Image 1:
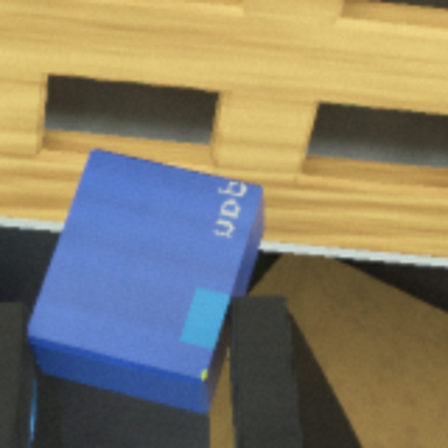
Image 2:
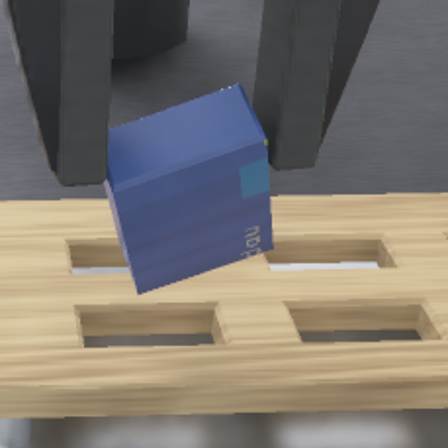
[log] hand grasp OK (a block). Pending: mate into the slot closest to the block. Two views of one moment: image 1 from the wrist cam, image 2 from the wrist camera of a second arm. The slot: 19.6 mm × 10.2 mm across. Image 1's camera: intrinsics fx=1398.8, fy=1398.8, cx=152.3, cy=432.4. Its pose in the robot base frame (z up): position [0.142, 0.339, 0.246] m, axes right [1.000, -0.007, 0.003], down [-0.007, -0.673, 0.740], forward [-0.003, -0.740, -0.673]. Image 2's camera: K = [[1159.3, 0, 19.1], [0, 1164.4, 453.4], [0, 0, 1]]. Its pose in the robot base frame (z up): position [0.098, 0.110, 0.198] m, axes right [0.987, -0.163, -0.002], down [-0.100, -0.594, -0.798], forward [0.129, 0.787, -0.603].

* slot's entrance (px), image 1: (131, 125)
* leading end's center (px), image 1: (180, 186)
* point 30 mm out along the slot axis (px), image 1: (129, 306)
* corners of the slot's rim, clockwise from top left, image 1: (47, 77), (224, 96), (210, 170), (41, 153)
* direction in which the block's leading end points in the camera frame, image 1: [0.29, -0.91, 0.29]
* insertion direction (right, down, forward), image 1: [0.00, -0.74, 0.67]
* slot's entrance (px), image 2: (151, 324)
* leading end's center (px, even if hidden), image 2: (195, 248)
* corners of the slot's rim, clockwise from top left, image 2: (78, 307), (214, 304), (227, 341), (84, 344)
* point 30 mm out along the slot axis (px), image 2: (167, 115)
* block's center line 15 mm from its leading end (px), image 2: (183, 177)
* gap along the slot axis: 11.2 mm
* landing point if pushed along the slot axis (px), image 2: (188, 320)
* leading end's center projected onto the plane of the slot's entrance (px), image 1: (179, 124)
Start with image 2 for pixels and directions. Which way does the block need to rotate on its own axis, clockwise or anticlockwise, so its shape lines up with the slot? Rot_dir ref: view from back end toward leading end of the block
clockwise
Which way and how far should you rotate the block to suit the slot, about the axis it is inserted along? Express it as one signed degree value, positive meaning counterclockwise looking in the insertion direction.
-8°
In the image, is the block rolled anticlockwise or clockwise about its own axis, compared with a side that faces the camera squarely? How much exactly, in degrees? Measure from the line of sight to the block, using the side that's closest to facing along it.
10 deg anticlockwise
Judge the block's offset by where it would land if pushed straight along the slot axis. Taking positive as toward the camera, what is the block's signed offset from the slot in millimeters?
-1.8 mm
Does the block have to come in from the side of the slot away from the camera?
Yes
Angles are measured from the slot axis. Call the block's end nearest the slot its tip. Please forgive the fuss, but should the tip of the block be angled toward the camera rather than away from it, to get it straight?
Yes
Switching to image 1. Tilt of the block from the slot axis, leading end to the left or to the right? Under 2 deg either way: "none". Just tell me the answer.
right
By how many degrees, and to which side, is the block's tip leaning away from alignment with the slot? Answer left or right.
17 degrees, right
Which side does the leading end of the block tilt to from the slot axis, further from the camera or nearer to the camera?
nearer
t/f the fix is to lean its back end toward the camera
true
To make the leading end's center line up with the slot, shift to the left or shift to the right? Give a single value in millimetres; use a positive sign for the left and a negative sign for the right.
5.4
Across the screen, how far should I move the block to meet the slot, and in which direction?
5.4 mm to the left
